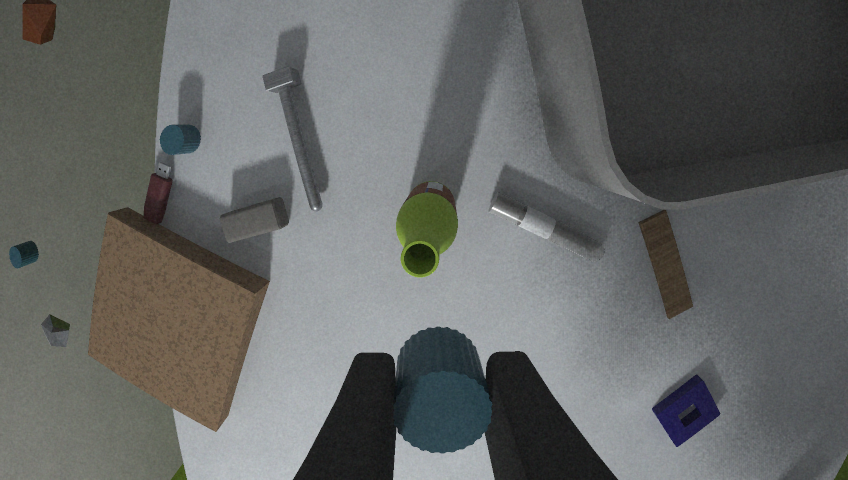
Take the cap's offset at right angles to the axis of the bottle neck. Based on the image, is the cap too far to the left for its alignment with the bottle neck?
No
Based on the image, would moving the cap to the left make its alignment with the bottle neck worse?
No
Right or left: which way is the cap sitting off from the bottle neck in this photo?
right
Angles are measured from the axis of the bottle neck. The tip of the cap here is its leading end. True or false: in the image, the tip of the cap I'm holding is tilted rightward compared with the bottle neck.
False
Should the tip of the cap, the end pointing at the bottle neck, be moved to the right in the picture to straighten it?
Yes
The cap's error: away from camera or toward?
Away from the camera.
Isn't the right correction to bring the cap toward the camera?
Yes
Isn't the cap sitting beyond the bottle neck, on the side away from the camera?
Yes
